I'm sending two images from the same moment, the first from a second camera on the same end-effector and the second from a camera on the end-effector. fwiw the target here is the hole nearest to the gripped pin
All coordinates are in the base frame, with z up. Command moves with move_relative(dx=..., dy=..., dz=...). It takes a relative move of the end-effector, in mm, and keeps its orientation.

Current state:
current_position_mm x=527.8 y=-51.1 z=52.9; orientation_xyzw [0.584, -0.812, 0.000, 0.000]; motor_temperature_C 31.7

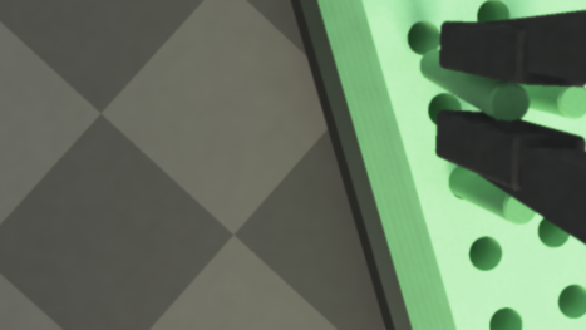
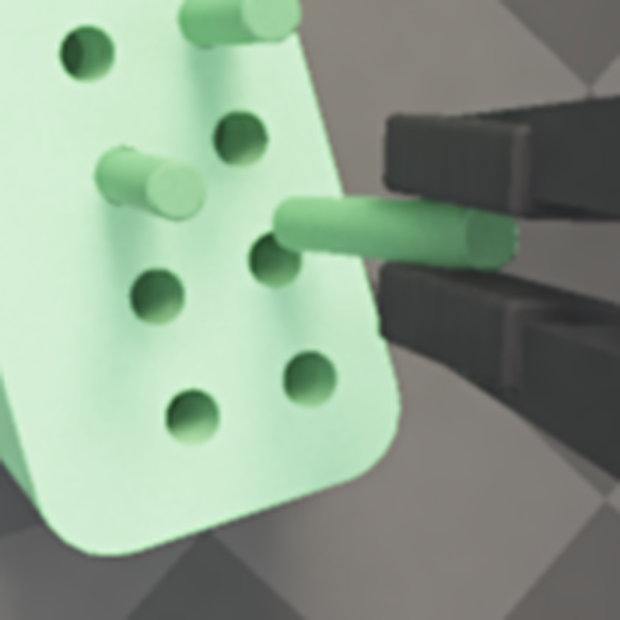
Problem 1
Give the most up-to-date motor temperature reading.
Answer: 31.7 C
